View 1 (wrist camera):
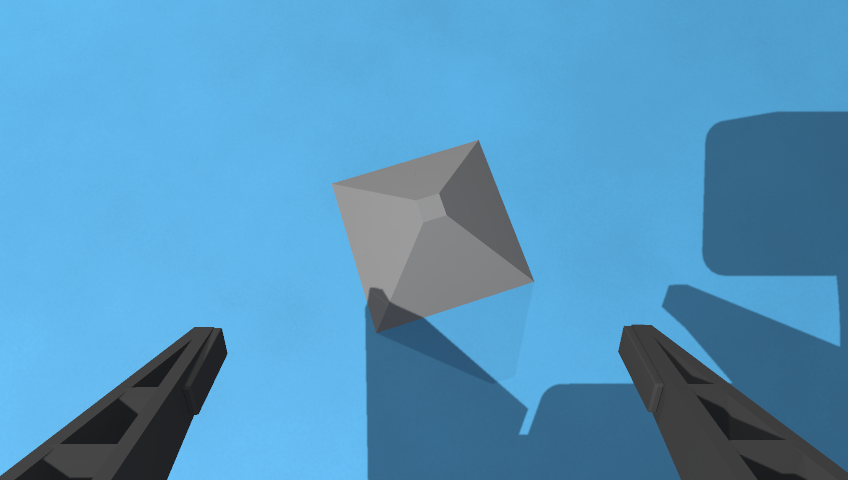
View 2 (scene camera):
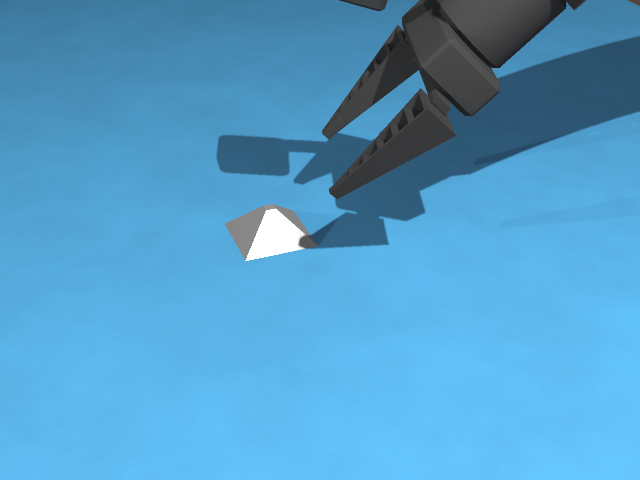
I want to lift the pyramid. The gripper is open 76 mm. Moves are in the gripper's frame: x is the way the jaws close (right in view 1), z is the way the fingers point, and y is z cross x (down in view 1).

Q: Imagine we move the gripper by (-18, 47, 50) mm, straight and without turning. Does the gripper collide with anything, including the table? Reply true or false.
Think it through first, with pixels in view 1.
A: Path of the gripper's tip: (423, 339) to (365, 357)
Height above the table: 53 mm to -15 mm
After 53 mm, a finger hits the table at (513, 362).
Answer: true
